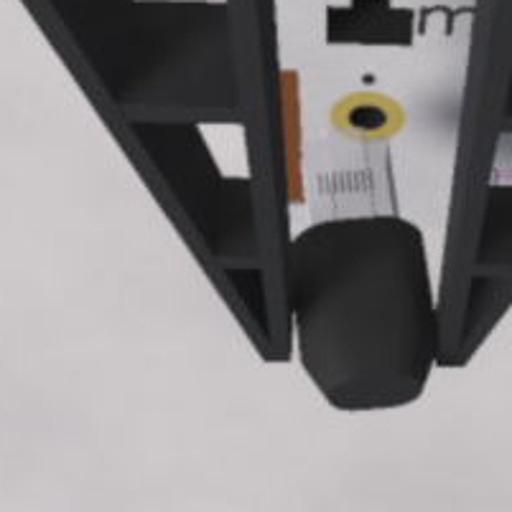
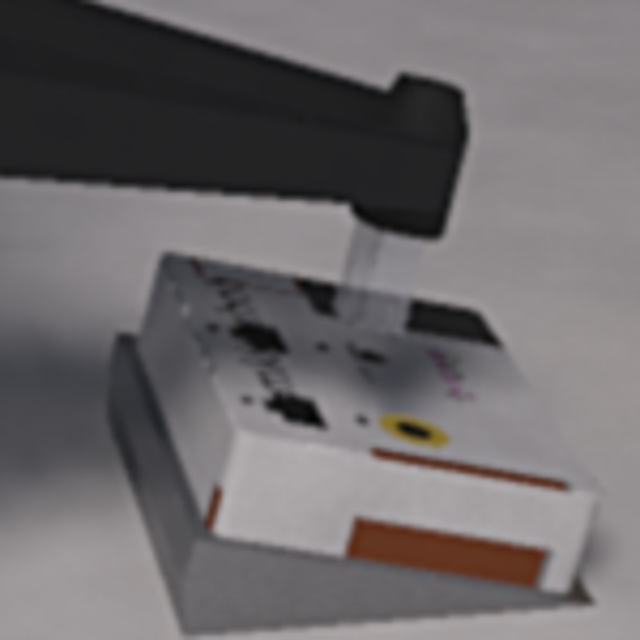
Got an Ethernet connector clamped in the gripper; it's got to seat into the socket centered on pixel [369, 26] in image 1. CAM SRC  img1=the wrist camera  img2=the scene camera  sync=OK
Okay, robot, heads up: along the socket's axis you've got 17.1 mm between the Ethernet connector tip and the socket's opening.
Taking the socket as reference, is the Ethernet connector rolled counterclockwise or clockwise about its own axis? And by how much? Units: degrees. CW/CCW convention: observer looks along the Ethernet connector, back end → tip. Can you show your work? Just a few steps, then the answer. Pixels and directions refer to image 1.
Across its tip, its midline runs from [301, 156] to [386, 150]
Matched to the socket, that would run from [301, 156] to [386, 150]
So it's rolled about 0°
Answer: 0°
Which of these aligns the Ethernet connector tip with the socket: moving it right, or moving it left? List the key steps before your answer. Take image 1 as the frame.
Tip at [344, 153], socket at [369, 26]
Gap along the axis ≈ 17.1 mm
Pushed straight in, it lands at [348, 57]
Its miss has a component of 20.6 px left
Scale that way ≈ 7.16 px/mm
Offset = 20.6 / 7.16 = 2.9 mm
Answer: right
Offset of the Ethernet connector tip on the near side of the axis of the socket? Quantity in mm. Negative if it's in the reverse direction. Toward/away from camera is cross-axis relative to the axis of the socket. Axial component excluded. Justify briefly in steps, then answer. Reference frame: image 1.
Image 1: tip at [344, 153], socket at [369, 26]
Image 2: tip at [371, 322], socket at [299, 410]
Let g be the gap along the axis, d the offset away from image 1's camera, and s the offset to the right in image 1
s ≈ -2.9 mm
In image 1 it looks 16.5 mm out along the axis: 0.71 g + 0.7 d + 0.01 s = 16.5
In image 2 it looks 6.7 mm across the axis (right is positive): 0.96 d - 0.28 s = 6.7
Solving: g = 17.2 mm, d = 6.1 mm
Answer: -6.1
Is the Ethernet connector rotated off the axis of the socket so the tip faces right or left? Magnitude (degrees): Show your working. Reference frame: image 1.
Tip at [344, 153]
30 mm back along its center line: [369, 344]
If it were straight, that would be at [335, 345]
The difference has a component of 33.2 px right
At about 8.01 px/mm, that's 33.2 / 8.01 = 4.1 mm
Its back end leans asin(4.1 / 30) = 8° that way, so its tip points left
Answer: left, 8°
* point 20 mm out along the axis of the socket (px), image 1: [366, 142]
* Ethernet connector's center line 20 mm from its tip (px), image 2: [403, 194]
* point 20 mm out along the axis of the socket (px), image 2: [334, 290]
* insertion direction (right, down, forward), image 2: [-0.24, 0.89, 0.40]
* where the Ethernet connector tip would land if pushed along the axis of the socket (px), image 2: [340, 424]
